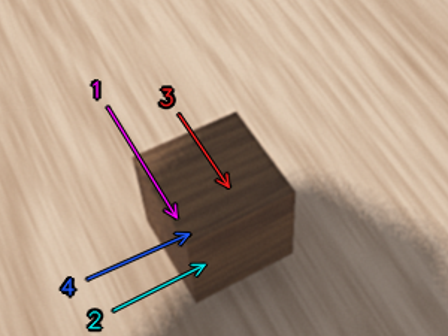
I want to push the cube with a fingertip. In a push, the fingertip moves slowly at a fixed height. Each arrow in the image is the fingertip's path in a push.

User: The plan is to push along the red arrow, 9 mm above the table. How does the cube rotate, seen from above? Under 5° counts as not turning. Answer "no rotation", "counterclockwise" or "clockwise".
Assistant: clockwise
